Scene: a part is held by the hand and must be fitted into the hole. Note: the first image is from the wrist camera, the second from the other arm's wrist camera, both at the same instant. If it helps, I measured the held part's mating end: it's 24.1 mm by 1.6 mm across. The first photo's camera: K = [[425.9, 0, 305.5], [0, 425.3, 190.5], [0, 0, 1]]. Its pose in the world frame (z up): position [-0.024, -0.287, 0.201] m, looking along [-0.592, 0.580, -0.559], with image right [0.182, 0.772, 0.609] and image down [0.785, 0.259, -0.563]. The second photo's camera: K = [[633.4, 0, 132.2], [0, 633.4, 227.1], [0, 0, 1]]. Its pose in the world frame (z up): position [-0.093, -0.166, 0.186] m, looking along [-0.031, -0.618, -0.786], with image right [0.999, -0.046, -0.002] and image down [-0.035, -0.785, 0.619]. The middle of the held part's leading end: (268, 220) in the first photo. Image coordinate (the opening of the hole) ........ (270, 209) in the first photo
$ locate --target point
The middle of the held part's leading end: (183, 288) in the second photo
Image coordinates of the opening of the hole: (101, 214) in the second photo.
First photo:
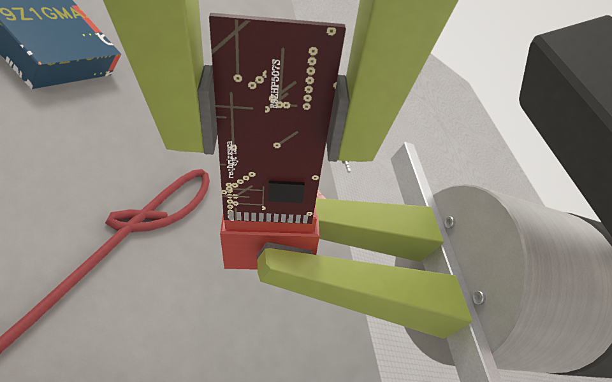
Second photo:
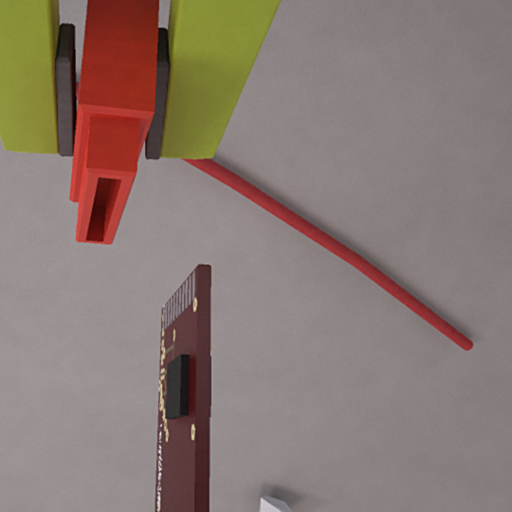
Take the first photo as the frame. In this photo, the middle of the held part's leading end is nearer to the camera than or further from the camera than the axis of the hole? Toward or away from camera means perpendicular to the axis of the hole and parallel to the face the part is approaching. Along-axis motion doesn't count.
nearer
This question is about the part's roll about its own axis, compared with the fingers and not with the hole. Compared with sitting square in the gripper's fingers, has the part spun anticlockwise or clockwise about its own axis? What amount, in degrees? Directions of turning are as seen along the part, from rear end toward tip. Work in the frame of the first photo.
0 deg
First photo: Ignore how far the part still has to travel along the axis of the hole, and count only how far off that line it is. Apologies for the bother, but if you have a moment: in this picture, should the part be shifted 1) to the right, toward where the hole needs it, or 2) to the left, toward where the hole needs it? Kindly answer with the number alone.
1
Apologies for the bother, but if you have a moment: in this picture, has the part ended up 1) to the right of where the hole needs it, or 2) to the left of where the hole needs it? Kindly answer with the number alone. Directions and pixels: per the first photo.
2
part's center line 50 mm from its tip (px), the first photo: (276, 57)
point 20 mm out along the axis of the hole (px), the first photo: (272, 163)
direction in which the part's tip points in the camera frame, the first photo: [-0.10, 0.67, 0.74]
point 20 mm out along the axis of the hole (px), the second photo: (90, 363)
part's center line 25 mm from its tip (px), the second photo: (178, 490)
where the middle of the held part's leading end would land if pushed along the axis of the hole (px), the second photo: (184, 222)
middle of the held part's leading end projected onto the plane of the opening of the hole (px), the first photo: (267, 240)
